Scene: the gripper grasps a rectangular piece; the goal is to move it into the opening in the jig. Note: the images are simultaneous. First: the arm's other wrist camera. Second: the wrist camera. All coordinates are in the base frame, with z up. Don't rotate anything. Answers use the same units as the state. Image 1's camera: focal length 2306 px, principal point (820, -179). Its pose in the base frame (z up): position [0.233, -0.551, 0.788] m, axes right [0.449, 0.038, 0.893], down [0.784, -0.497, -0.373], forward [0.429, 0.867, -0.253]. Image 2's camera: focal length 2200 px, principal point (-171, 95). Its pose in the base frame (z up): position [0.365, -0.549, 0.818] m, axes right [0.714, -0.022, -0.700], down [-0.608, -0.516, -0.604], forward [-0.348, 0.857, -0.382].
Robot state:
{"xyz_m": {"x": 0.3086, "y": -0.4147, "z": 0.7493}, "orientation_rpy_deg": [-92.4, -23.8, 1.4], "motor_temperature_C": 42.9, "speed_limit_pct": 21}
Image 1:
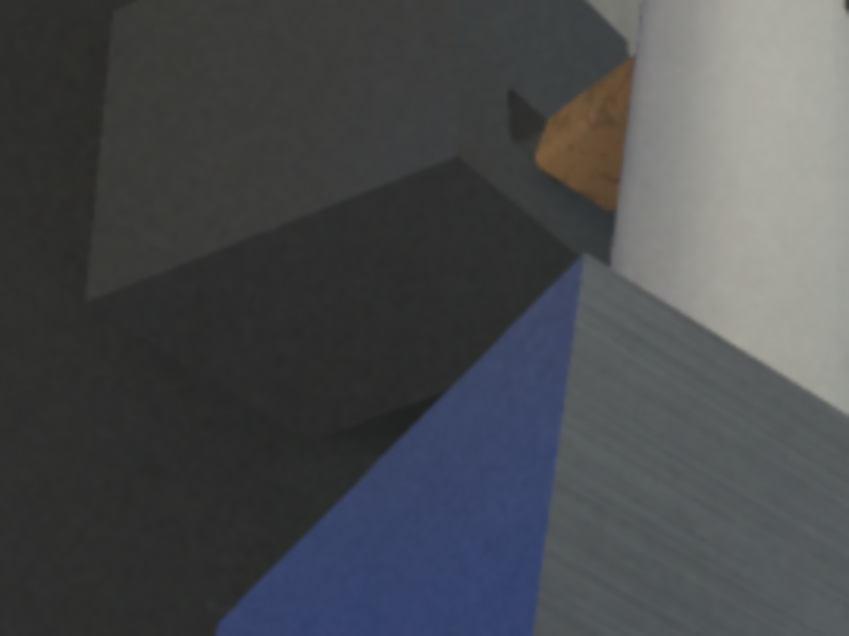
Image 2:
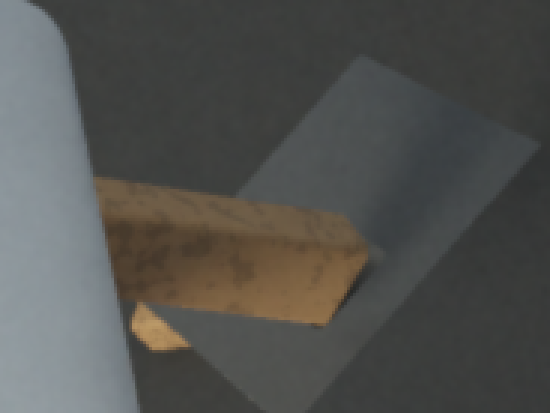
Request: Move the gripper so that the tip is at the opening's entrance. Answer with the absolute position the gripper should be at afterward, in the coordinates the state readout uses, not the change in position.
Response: {"x": 0.3071, "y": -0.4108, "z": 0.7451}
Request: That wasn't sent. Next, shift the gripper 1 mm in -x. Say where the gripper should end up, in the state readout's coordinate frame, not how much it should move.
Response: {"x": 0.3076, "y": -0.4147, "z": 0.7493}
